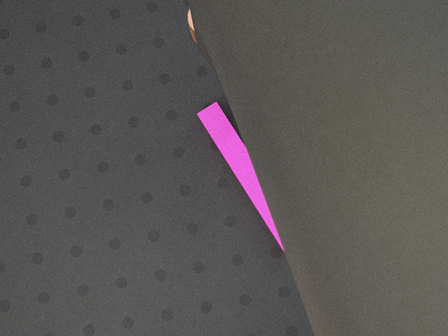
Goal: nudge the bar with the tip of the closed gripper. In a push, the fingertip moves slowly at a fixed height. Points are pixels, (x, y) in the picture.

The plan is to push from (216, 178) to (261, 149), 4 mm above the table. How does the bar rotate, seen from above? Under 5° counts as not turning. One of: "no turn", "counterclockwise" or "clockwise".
clockwise

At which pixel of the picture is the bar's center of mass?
(251, 179)

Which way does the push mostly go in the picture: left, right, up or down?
right
